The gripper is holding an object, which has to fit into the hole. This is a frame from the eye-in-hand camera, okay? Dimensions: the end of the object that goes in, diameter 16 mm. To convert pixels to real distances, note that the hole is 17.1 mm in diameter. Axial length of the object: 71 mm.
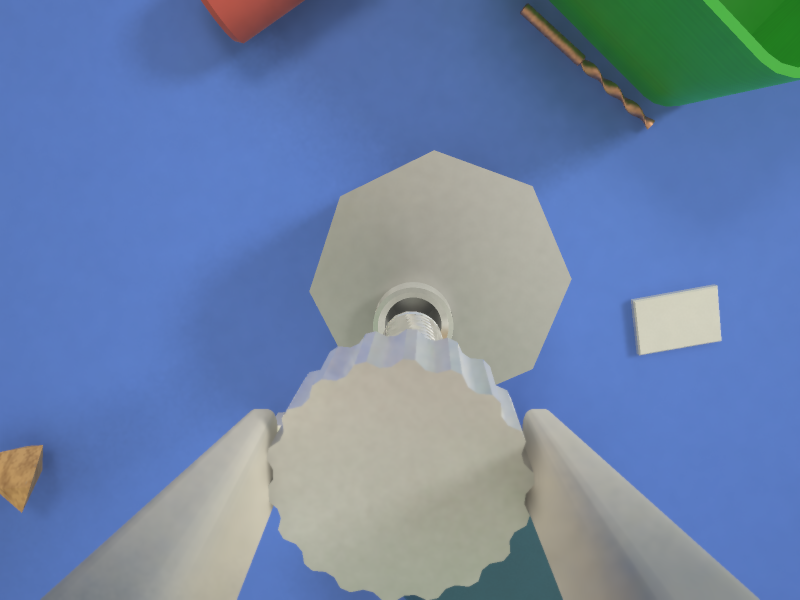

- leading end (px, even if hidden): (412, 339)
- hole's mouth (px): (413, 326)
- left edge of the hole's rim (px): (384, 326)
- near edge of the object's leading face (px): (412, 312)
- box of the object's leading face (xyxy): [385, 312, 440, 365]
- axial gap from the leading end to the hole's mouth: 20.6 mm
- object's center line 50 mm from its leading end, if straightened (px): (411, 423)

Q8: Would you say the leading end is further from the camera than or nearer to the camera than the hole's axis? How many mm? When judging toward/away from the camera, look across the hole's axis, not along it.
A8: nearer, 2.5 mm

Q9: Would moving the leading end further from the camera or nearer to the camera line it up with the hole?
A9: further

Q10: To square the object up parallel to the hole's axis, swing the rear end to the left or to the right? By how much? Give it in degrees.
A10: right, 1°

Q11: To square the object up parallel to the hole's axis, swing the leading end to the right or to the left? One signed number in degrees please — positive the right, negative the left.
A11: -1

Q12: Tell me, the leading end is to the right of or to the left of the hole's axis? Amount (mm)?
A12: left, 0.2 mm

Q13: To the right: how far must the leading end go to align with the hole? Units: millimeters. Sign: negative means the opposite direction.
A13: 0.2
